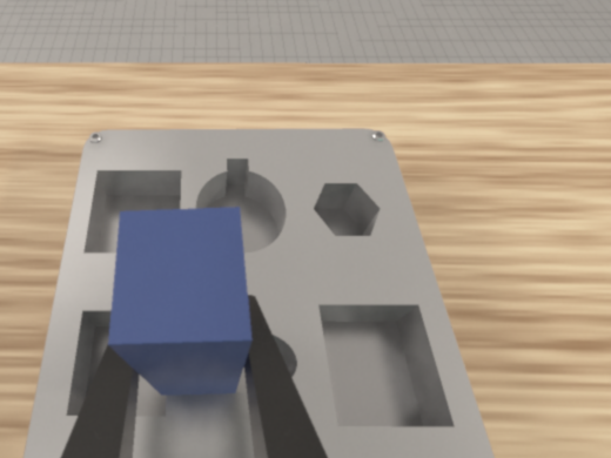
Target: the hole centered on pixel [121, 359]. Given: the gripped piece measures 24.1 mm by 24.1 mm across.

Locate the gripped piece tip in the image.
[197, 352]

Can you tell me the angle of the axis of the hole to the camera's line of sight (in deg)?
13°

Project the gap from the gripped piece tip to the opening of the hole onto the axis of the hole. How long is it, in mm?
Unclear from nearly end-on: roughly 0 to 7 mm. A side view would help.

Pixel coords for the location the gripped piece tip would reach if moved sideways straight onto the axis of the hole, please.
[120, 359]

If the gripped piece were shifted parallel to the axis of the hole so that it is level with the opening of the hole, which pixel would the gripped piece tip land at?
[197, 353]

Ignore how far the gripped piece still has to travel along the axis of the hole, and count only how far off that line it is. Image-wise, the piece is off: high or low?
High

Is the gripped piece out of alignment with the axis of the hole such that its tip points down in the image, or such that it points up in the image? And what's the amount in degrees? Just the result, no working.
up, 1°

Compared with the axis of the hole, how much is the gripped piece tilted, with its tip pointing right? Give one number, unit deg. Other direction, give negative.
1
